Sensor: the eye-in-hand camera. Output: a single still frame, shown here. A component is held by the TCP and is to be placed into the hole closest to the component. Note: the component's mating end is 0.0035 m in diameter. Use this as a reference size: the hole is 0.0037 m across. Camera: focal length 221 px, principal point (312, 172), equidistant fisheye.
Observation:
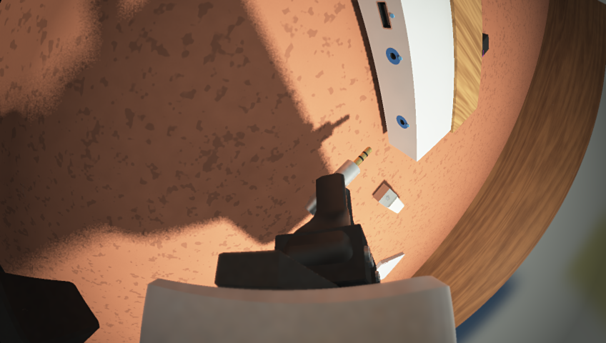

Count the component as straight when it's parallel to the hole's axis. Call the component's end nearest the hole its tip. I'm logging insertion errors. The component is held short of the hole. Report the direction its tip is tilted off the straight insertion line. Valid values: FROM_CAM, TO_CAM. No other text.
FROM_CAM
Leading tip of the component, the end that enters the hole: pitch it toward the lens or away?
Toward the lens
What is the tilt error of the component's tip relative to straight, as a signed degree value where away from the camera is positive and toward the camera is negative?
+5°
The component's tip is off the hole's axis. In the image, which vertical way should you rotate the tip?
Down
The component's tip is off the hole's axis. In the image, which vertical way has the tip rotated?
Up
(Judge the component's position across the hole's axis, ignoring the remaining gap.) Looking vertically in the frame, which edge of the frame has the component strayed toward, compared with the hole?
The bottom edge
